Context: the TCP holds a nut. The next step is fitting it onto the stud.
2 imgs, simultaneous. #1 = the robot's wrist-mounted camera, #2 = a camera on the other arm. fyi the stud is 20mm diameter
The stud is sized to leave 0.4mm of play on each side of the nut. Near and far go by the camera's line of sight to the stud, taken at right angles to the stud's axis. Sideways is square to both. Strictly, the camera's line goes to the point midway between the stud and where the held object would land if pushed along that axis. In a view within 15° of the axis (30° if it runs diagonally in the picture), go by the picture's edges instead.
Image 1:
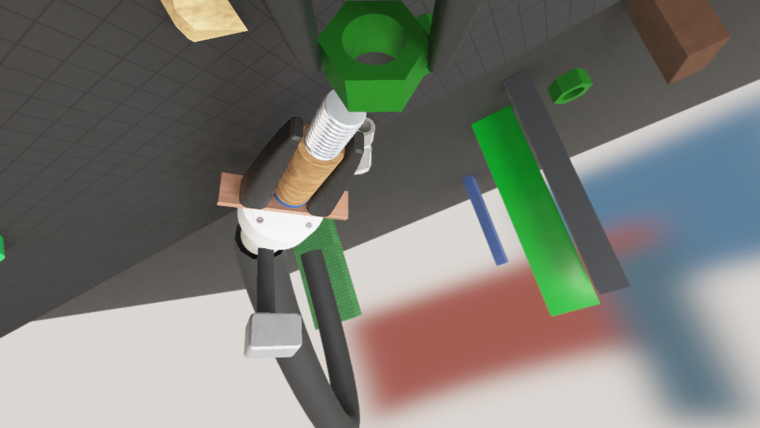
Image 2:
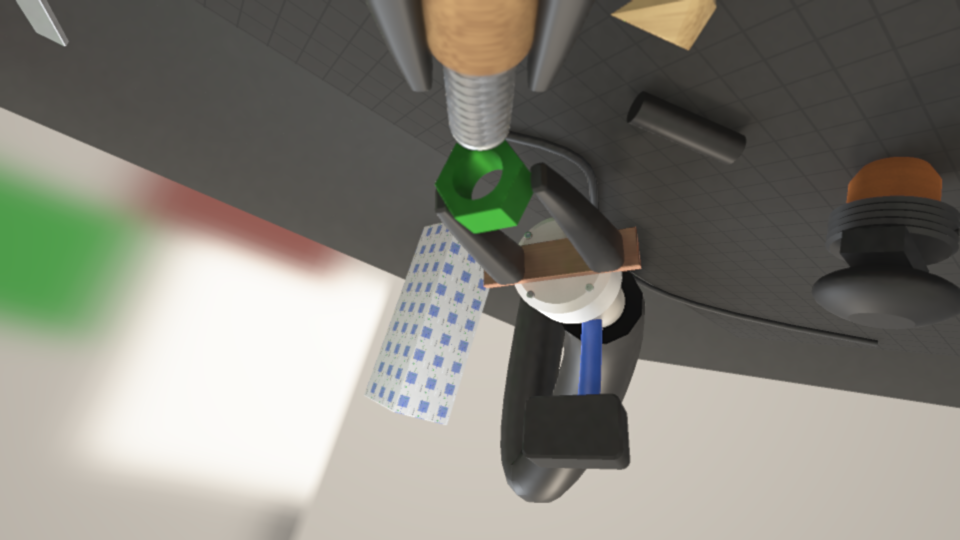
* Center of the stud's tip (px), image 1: [346, 106]
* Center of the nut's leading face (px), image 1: [374, 74]
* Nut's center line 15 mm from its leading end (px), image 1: [374, 43]
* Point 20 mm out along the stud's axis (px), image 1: [364, 78]
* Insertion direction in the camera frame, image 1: [-0.43, 0.28, 0.86]
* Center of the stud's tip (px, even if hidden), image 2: [480, 124]
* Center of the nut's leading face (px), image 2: [476, 173]
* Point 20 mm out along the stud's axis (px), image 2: [480, 158]
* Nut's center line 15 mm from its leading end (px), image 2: [492, 190]
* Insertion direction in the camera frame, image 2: [0.00, -0.31, -0.95]
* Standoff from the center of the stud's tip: 26.4 mm
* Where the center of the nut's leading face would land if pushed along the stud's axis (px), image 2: [476, 131]
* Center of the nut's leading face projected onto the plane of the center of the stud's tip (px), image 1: [348, 112]

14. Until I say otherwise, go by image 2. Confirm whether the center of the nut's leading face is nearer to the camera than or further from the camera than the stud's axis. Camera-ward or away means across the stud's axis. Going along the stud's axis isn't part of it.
Nearer

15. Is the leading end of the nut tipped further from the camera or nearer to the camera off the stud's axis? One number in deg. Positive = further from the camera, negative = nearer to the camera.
-1

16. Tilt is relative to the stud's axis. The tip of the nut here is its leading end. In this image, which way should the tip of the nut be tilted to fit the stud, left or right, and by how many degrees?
Right, 25 degrees

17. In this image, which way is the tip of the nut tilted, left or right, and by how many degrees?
Left, 25 degrees
